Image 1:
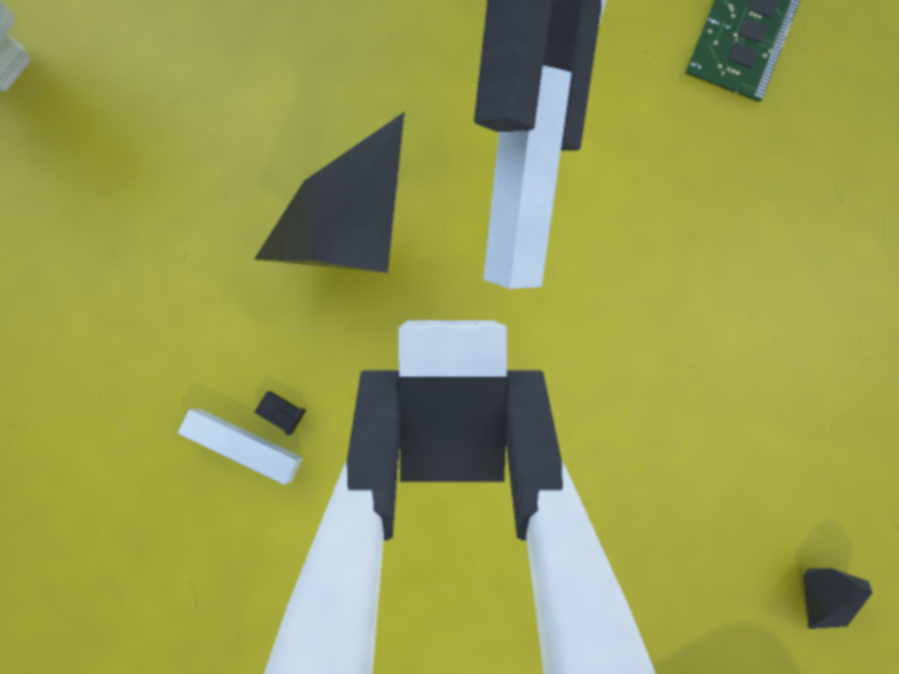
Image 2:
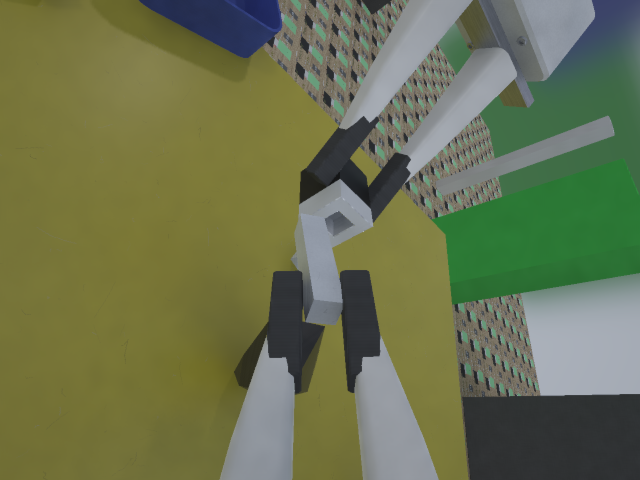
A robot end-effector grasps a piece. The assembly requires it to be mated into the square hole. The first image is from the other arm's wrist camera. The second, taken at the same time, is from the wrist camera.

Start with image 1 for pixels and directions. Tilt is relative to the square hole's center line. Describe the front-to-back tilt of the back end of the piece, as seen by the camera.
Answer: Leaning toward the camera
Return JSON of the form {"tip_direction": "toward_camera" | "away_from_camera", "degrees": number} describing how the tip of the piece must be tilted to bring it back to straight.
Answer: {"tip_direction": "toward_camera", "degrees": 12.5}
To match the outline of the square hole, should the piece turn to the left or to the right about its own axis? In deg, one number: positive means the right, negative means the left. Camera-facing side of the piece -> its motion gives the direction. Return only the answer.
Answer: -33.4
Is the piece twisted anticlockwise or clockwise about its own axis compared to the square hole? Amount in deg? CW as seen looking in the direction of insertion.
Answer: 33.4 degrees anticlockwise
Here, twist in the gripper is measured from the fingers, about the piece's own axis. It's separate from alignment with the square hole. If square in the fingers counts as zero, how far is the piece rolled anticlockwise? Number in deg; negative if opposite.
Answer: -16.1
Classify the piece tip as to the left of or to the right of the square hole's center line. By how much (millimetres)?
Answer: 16 mm right
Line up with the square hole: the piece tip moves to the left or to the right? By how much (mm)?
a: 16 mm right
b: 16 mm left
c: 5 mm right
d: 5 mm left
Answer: b
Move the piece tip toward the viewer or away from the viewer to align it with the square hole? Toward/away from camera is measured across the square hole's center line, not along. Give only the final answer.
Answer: Toward
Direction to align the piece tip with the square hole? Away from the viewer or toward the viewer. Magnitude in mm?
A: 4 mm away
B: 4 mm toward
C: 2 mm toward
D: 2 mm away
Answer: B
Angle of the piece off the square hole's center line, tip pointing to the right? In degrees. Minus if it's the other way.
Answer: -5.6
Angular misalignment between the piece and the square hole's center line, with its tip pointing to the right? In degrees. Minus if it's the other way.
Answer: -5.6
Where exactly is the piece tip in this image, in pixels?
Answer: [512, 282]
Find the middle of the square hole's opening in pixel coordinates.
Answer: [451, 323]
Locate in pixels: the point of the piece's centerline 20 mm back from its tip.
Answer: [521, 206]
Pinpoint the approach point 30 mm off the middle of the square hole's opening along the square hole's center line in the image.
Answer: [451, 207]
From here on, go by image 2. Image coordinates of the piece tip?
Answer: [309, 225]
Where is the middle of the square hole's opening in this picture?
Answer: [336, 224]
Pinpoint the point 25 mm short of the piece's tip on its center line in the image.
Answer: [315, 261]
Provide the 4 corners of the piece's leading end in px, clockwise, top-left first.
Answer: [300, 213], [324, 217], [317, 237], [294, 233]
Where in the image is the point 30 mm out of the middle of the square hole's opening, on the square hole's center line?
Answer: [338, 275]
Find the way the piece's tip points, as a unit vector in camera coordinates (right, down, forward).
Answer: [-0.11, -0.60, 0.80]
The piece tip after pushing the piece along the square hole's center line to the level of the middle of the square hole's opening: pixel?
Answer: [309, 208]
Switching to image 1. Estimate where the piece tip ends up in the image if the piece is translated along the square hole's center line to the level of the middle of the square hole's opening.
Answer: [511, 322]
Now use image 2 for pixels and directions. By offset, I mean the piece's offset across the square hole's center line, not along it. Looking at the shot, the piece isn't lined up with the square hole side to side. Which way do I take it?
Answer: Right
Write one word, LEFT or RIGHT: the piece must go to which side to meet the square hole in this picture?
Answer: RIGHT
